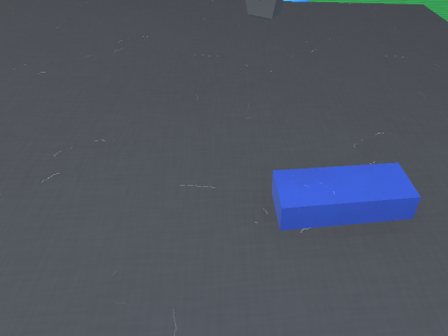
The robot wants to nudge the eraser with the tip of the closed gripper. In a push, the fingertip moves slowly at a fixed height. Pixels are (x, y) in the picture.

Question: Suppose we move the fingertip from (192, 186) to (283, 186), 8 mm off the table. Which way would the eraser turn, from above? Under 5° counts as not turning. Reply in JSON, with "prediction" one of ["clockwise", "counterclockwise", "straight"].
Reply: {"prediction": "straight"}
